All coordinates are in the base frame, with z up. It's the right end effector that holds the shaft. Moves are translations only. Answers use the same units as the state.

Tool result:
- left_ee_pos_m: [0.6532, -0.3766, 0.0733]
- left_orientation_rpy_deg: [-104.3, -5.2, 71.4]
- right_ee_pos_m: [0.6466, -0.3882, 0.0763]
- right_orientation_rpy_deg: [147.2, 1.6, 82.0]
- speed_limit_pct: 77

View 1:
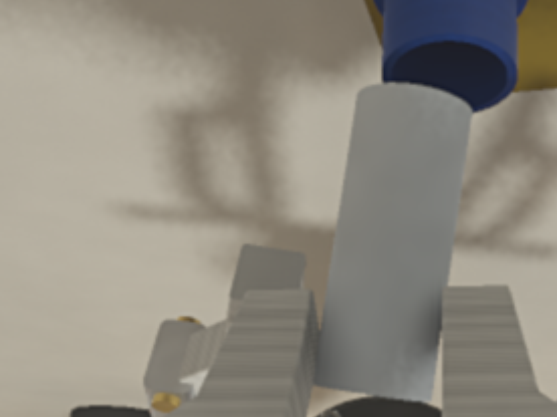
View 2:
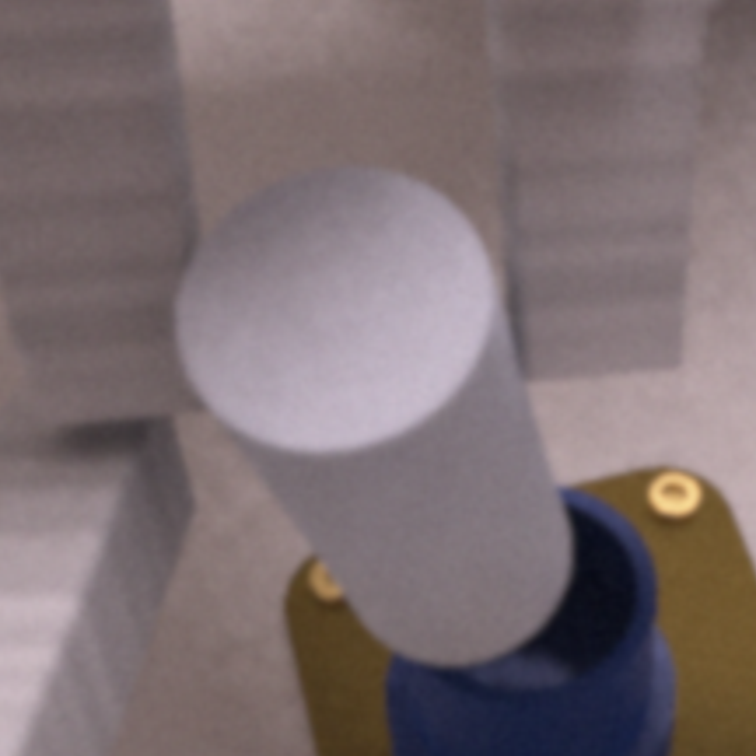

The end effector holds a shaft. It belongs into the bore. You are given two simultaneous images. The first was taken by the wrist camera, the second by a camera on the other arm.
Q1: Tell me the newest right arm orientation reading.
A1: [147.2, 1.6, 82.0]
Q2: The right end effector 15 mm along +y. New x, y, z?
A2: [0.6466, -0.3732, 0.0763]
